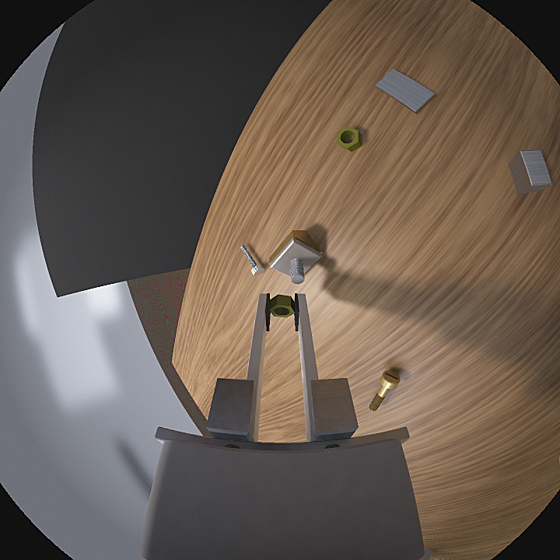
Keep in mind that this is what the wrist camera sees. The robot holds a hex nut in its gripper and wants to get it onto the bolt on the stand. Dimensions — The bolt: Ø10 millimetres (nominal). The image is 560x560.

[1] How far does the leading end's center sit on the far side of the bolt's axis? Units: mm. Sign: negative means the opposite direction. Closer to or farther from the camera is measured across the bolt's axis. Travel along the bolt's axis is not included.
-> 9.5

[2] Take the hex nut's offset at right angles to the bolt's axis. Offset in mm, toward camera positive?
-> -9.5 mm

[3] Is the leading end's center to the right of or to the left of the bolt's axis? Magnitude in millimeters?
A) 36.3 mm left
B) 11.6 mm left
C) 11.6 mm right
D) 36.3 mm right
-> B

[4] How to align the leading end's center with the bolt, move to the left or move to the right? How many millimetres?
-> Right, 11.6 mm

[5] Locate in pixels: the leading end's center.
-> (282, 301)

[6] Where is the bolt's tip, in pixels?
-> (297, 279)

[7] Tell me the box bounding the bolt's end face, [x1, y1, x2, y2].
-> [291, 275, 304, 284]

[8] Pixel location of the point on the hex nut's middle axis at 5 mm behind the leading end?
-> (282, 307)

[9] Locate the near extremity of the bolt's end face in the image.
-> (297, 275)

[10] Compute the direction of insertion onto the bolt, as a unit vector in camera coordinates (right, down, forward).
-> [-0.01, -0.76, 0.65]

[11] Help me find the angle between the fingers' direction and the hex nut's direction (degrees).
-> 22°

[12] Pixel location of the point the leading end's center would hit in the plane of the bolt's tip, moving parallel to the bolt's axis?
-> (282, 289)
